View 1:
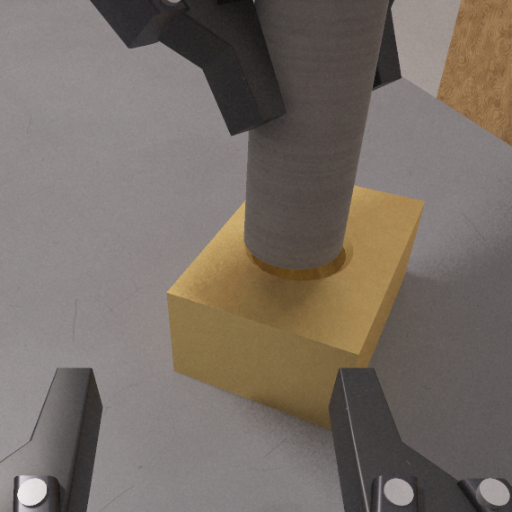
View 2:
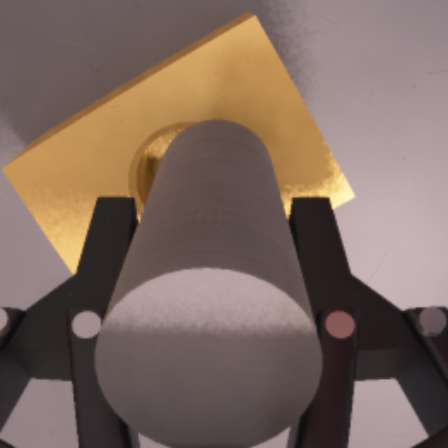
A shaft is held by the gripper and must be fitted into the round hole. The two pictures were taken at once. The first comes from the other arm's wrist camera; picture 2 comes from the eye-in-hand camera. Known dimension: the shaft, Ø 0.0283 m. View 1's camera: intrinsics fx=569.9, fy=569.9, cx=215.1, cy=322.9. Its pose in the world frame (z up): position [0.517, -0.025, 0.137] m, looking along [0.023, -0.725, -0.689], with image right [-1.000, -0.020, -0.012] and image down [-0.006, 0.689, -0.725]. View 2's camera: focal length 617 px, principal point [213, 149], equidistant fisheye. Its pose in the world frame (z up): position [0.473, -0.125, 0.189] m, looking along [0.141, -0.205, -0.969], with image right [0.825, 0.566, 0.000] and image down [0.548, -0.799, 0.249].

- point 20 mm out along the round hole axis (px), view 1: [304, 188]
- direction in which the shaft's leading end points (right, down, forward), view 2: [0.02, -0.25, 0.97]
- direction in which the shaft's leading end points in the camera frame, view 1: [0.00, 0.73, 0.68]
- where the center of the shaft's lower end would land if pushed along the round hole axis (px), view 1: [290, 262]
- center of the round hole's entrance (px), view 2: [190, 183]
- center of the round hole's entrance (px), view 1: [298, 246]
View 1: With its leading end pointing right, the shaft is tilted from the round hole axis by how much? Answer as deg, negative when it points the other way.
-0.8
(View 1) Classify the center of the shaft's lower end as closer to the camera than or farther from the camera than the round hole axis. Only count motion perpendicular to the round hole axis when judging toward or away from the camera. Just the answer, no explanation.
closer
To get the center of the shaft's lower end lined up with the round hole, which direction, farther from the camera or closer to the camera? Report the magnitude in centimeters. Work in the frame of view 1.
farther, 0.8 cm
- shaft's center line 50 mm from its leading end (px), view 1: [314, 56]
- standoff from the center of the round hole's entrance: 0.8 cm
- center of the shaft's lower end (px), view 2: [216, 175]
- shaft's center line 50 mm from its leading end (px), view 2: [213, 258]
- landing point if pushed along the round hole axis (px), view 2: [216, 165]
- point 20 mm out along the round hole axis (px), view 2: [186, 209]
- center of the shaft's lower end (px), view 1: [292, 239]
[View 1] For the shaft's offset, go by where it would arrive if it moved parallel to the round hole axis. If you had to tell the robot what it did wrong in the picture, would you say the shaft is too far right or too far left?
I'd say it's too far left.
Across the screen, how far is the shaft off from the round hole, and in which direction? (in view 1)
2 mm to the left
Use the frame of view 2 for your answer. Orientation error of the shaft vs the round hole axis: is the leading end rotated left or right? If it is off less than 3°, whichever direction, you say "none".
none
